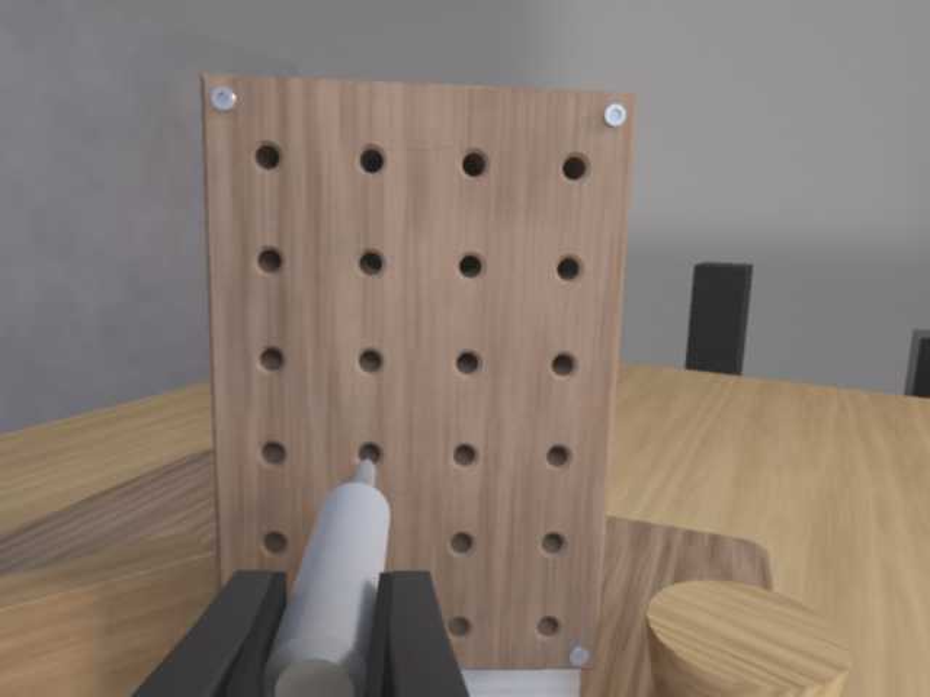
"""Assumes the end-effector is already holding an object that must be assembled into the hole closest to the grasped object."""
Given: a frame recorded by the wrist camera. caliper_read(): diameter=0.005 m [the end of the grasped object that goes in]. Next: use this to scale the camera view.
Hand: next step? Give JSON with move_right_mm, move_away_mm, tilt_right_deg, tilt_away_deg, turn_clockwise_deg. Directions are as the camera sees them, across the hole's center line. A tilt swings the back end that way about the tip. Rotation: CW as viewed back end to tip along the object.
{"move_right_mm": 0.1, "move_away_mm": -0.1, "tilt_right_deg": 0, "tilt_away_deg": 0, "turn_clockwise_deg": 0}
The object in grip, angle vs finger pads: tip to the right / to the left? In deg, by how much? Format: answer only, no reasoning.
0°
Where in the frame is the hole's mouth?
(369, 455)
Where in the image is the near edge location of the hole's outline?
(371, 445)
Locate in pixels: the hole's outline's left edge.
(358, 453)
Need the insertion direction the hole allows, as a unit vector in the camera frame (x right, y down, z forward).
[-0.06, -0.18, 0.98]
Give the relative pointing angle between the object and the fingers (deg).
0°
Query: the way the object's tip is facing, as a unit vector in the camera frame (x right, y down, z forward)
[-0.06, -0.19, 0.98]
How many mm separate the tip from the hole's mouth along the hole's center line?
2.8 mm
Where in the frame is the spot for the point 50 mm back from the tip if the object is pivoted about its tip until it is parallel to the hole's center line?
(346, 557)
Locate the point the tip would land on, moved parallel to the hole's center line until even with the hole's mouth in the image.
(368, 456)
